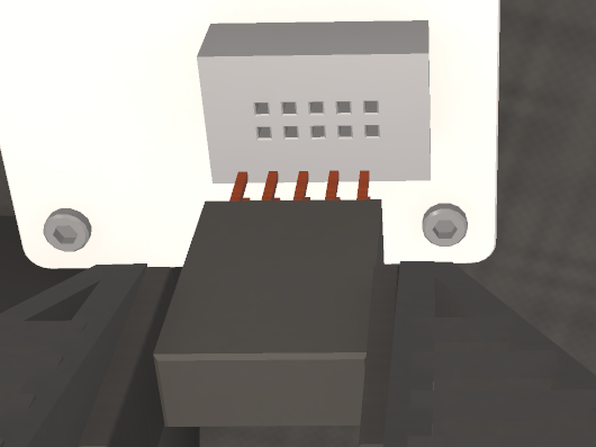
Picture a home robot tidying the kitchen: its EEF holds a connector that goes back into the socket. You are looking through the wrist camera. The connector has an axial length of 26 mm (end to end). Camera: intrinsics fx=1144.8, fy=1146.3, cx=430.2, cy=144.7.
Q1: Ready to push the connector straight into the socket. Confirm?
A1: Yes. It's lined up and straight, so push it straight in.

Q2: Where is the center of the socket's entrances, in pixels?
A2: (317, 120)

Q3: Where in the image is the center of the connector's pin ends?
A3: (305, 188)

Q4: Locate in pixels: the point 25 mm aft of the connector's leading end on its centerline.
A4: (265, 386)

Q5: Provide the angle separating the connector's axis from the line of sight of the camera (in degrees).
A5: 32°

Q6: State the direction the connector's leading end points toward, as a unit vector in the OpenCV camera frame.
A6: [0.01, -0.48, 0.88]

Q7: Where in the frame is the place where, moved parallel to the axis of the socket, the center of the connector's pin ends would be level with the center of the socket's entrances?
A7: (317, 119)

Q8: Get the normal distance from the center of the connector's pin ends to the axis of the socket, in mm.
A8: 0.1 mm
